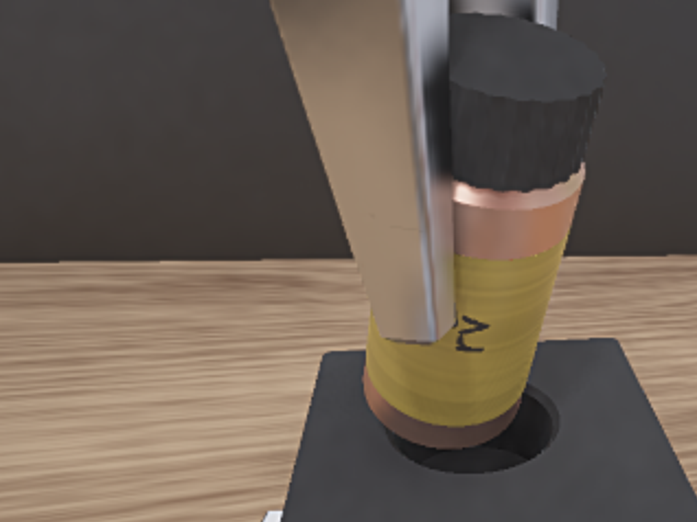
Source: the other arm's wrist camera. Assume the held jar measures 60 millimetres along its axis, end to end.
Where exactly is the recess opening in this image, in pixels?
(472, 418)
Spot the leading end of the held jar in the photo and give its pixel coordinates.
(441, 390)
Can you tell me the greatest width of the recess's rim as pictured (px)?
160 px
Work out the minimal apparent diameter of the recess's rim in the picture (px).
91 px
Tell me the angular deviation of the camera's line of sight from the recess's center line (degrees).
57°
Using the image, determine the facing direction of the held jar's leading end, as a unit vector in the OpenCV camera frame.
[-0.17, 0.82, 0.55]
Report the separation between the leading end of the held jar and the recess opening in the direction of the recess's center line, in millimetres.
6 mm
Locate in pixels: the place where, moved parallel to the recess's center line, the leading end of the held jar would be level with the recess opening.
(442, 424)
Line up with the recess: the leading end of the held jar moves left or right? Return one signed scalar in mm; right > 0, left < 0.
5
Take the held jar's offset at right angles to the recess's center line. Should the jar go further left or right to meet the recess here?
right
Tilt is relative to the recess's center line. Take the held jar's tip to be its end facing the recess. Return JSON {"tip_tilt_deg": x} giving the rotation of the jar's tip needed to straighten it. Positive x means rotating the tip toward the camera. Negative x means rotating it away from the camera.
{"tip_tilt_deg": 18}
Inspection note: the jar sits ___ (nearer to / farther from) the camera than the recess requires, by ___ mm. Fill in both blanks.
Nearer to, 1 mm
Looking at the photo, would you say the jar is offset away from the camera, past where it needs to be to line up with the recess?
No
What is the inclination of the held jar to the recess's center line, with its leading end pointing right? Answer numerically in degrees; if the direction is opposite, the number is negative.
-9
